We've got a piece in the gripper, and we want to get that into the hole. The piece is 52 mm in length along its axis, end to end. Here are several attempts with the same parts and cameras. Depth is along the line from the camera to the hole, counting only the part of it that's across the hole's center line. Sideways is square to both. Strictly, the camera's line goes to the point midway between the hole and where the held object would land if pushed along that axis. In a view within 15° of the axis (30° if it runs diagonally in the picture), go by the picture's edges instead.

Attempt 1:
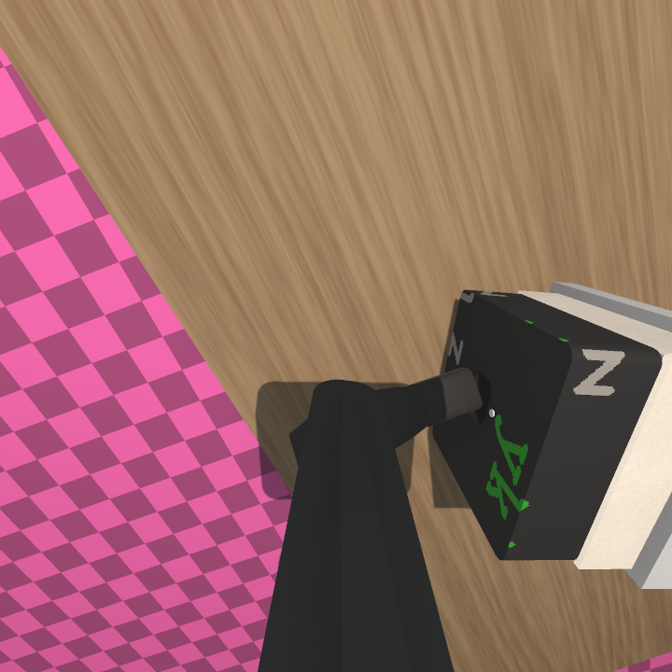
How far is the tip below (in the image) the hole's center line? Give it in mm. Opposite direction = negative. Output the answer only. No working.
-2.8

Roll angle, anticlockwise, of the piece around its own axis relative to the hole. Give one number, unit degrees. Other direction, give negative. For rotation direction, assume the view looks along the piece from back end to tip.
29

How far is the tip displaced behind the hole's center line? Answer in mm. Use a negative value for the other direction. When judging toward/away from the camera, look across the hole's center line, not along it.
1.1
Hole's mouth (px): [479, 398]
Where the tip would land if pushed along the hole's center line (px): [477, 387]
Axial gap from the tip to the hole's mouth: 2.2 mm

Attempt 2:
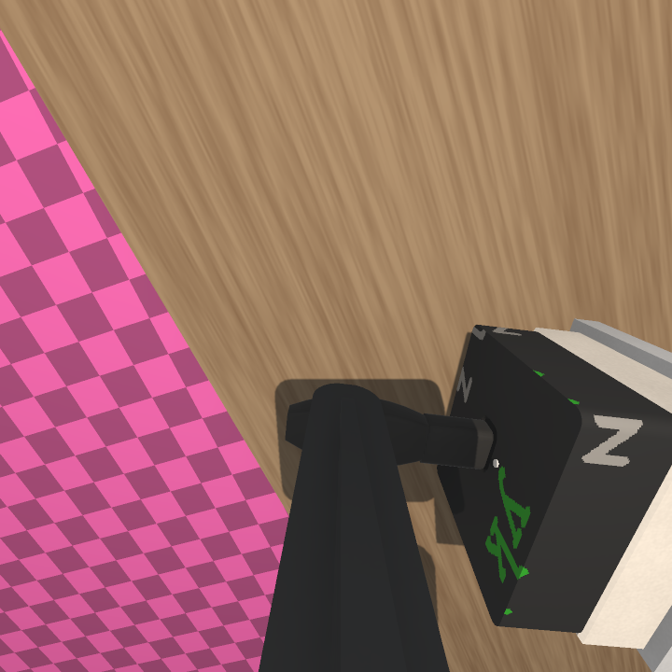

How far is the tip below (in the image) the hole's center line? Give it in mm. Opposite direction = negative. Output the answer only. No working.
0.3

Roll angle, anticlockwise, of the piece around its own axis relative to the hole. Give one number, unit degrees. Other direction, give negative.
0

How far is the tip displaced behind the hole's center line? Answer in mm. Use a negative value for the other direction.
0.2
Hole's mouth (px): [484, 443]
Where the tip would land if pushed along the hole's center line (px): [483, 444]
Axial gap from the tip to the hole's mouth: 0.2 mm

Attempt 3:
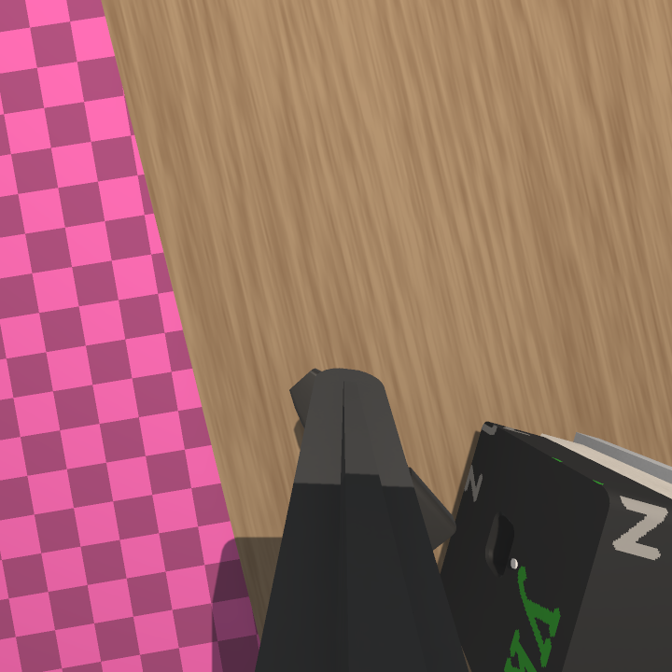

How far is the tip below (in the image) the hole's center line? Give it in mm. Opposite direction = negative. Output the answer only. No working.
2.1

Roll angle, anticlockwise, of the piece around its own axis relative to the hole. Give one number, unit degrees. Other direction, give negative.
-5

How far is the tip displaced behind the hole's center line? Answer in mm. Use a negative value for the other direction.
1.4
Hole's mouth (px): [498, 543]
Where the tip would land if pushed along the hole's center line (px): [495, 552]
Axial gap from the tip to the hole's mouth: 15.2 mm

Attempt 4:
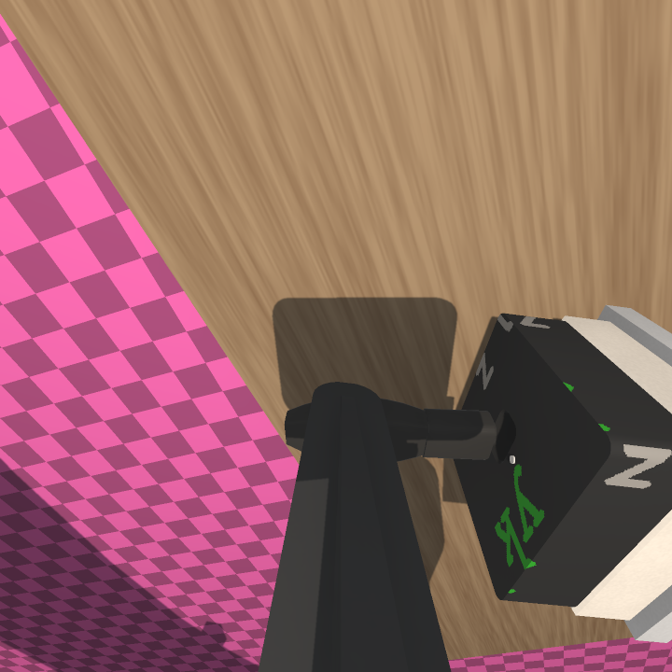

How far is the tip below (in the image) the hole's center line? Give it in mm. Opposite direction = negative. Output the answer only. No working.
0.1

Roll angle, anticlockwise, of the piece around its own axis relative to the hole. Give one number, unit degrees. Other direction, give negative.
-1

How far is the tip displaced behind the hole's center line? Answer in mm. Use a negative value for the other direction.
-4.5
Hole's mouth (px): [501, 436]
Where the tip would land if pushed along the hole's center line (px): [510, 437]
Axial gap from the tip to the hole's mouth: 6.1 mm

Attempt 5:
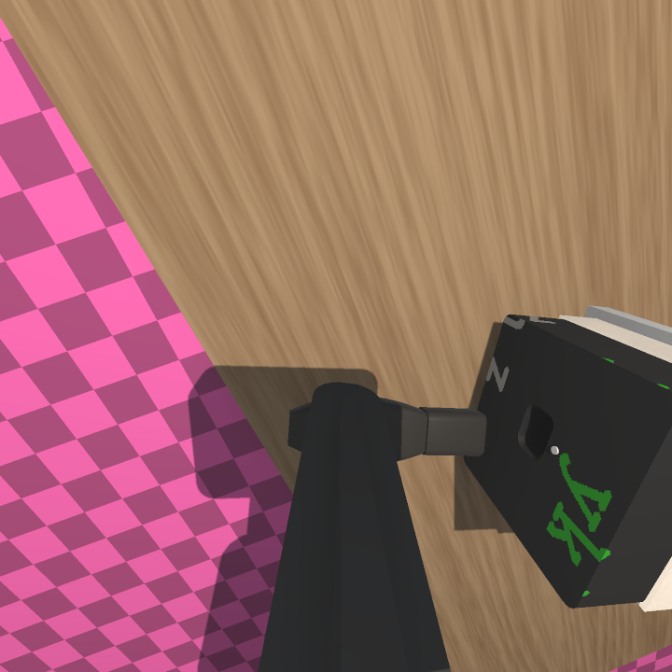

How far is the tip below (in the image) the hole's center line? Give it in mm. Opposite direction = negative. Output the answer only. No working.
0.4

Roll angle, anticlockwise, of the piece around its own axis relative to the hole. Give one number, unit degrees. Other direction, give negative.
17

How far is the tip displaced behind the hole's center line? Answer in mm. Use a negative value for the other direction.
6.0
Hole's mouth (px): [534, 431]
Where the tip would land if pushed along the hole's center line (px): [519, 432]
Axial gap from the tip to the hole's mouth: 13.1 mm

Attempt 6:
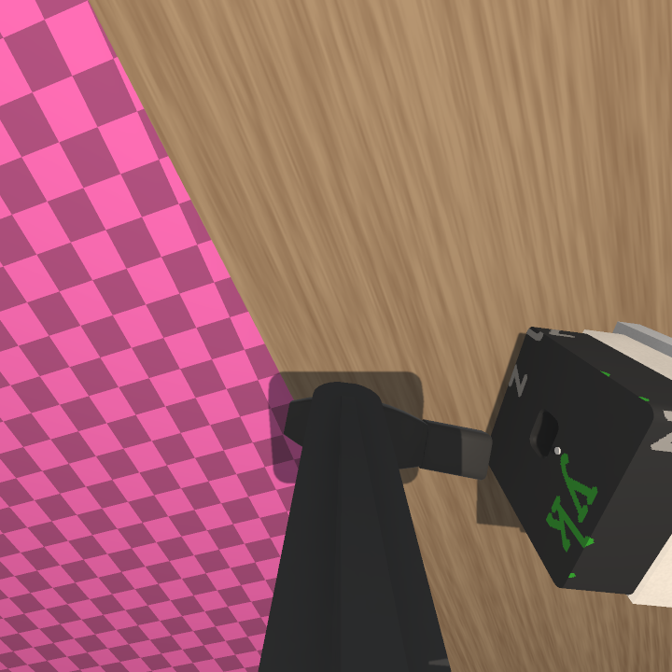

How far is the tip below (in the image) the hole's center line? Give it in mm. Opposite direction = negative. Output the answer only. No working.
7.7

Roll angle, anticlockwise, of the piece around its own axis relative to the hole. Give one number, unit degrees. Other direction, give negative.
23

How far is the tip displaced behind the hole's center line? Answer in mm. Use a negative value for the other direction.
-10.9
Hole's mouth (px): [543, 433]
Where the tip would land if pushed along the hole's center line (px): [569, 464]
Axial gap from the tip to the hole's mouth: 23.7 mm

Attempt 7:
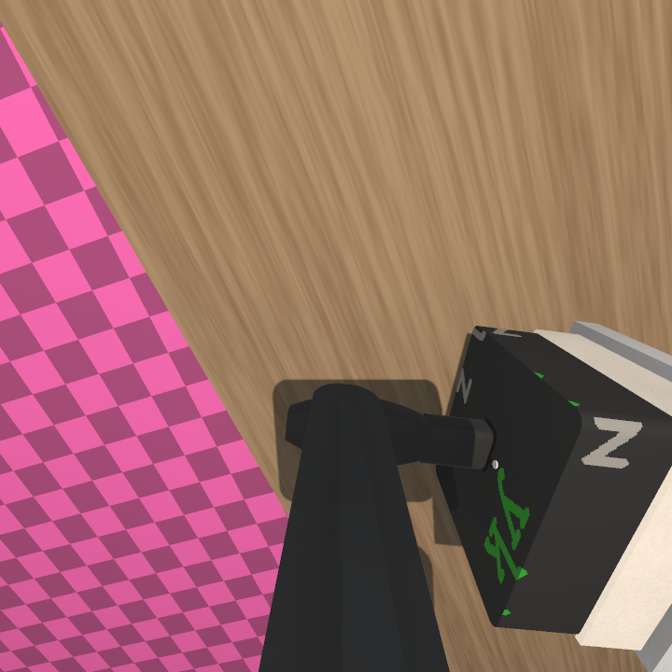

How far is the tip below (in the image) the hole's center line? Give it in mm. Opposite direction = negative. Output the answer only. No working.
0.0

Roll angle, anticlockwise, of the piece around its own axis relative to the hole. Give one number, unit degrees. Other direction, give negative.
0

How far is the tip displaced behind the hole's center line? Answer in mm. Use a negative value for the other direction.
0.0
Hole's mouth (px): [483, 444]
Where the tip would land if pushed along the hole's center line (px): [483, 444]
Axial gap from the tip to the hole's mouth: 0.2 mm

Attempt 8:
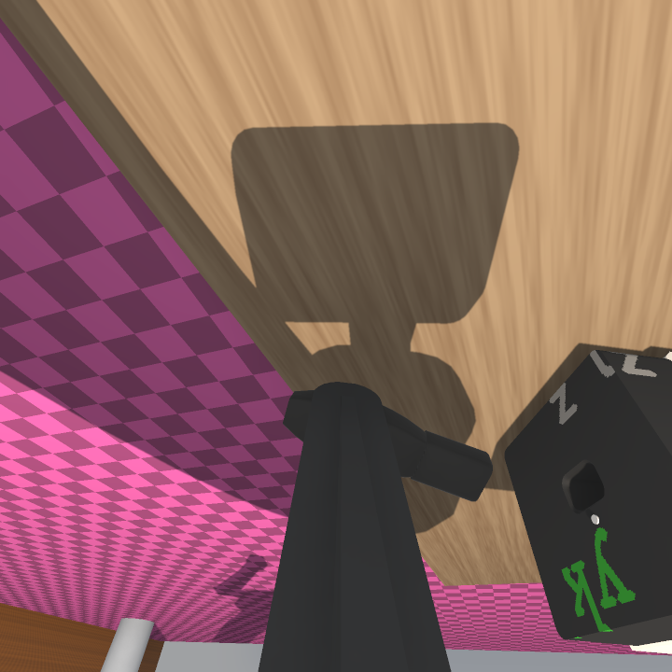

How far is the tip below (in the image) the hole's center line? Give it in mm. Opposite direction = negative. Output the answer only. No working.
0.3

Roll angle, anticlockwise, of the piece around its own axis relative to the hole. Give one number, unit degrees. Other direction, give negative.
24

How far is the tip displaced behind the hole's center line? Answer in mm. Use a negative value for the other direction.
-0.2
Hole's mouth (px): [581, 486]
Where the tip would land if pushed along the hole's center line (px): [582, 488]
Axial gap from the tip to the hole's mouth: 26.4 mm
